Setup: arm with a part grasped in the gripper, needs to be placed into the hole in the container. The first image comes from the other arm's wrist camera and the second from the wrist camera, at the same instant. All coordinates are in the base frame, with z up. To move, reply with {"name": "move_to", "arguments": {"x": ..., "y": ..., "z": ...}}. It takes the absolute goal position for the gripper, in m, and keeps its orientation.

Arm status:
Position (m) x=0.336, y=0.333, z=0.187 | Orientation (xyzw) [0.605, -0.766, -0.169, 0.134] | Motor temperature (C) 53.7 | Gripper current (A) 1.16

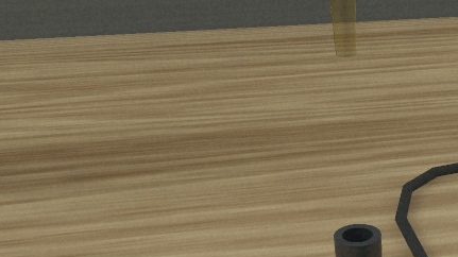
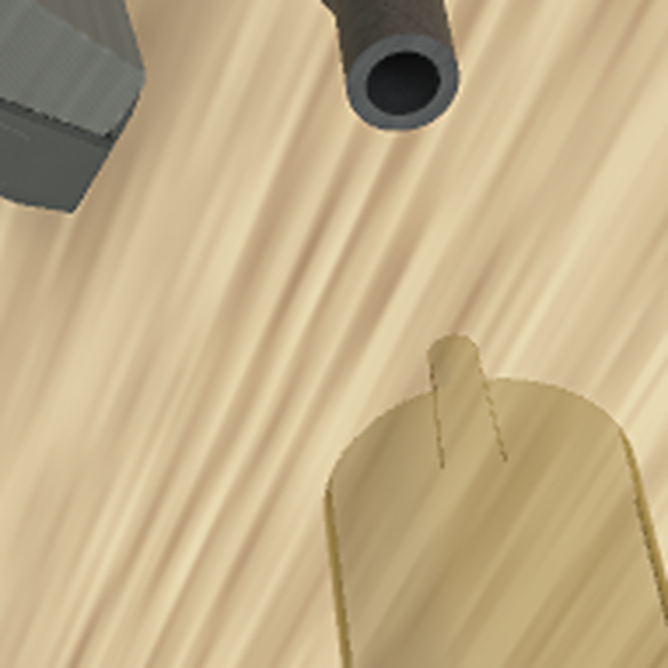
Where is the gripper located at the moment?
x=0.336, y=0.333, z=0.187
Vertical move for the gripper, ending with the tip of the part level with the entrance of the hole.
{"name": "move_to", "arguments": {"x": 0.336, "y": 0.333, "z": 0.158}}
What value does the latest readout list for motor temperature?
53.7 C
